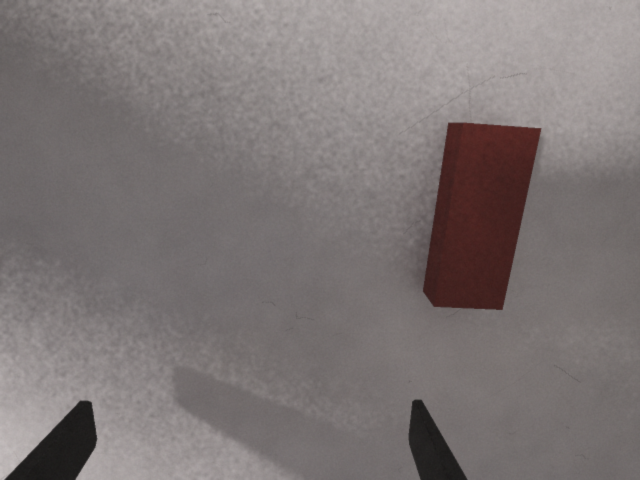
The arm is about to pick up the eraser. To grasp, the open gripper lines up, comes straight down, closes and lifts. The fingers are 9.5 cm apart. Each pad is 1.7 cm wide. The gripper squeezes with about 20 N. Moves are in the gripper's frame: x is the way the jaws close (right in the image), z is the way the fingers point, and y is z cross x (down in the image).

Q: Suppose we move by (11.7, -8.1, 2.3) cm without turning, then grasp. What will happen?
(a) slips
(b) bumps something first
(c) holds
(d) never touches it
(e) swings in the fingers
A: b
